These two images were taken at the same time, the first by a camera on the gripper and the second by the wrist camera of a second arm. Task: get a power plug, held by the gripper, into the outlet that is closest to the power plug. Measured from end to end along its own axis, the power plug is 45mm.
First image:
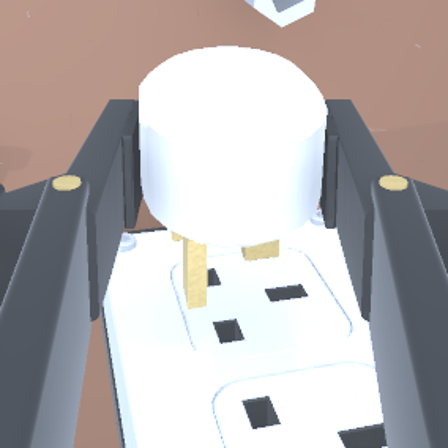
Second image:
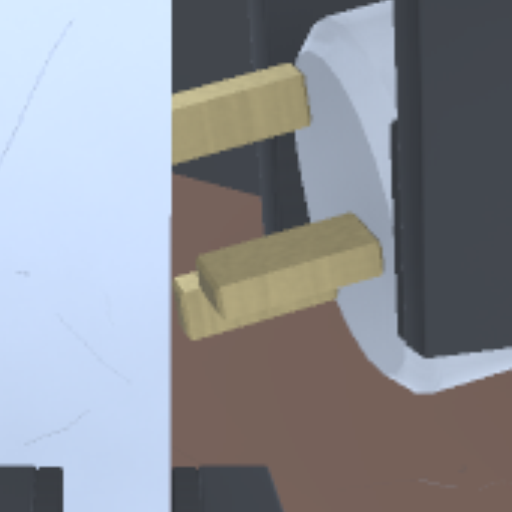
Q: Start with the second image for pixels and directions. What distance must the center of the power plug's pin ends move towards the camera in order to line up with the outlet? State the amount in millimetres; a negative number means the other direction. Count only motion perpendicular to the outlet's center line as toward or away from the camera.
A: +5

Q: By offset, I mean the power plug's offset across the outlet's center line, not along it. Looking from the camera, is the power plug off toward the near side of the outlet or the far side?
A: Far side
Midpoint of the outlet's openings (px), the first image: [256, 297]
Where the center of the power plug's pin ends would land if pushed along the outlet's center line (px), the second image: [70, 273]
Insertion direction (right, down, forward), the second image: [-0.97, 0.11, -0.21]
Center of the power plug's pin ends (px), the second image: [187, 260]
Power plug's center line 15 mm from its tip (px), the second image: [317, 222]
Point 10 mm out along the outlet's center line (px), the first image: [256, 259]

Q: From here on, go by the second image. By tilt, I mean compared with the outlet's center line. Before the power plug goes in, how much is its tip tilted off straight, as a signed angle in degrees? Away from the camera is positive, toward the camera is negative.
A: +3°

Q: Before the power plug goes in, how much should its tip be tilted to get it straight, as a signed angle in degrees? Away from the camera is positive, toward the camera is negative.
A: -3°
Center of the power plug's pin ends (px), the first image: [227, 259]
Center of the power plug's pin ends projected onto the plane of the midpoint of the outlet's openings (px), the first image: [227, 309]

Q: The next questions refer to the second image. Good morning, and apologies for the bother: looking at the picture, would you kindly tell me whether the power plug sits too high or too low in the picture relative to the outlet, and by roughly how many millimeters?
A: Too high, by 6 mm
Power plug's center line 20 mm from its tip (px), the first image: [229, 185]
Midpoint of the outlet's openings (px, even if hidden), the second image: [86, 333]

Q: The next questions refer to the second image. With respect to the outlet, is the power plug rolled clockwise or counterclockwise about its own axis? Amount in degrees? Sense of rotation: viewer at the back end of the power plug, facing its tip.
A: 2 degrees clockwise
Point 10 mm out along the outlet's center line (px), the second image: [179, 322]
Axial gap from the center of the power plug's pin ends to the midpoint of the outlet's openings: 13 mm
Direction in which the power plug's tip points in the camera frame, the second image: [-0.95, 0.27, -0.15]

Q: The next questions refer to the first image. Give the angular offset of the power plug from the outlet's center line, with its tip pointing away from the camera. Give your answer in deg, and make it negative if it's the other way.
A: +10

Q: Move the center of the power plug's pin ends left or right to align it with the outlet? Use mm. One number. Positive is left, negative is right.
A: -7

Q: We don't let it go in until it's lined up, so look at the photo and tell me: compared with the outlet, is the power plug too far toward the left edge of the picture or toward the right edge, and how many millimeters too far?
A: Toward the left edge, 7 mm
